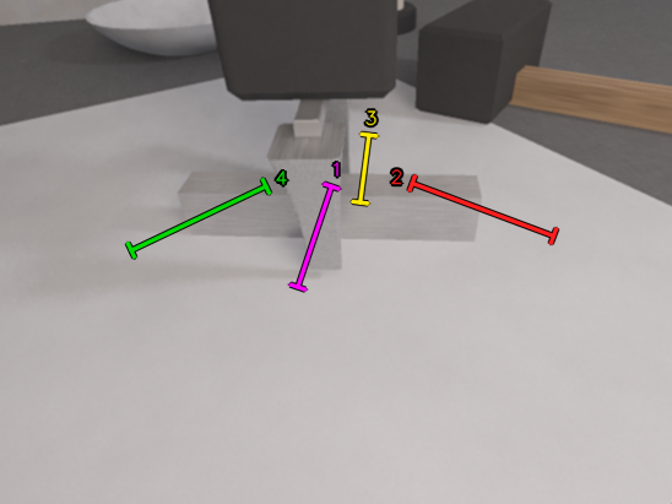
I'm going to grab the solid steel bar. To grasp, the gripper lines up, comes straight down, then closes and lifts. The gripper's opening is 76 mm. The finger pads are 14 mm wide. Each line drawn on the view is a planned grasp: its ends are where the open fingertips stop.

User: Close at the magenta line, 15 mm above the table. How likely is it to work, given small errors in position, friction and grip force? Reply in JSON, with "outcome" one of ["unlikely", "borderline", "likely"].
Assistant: {"outcome": "likely"}
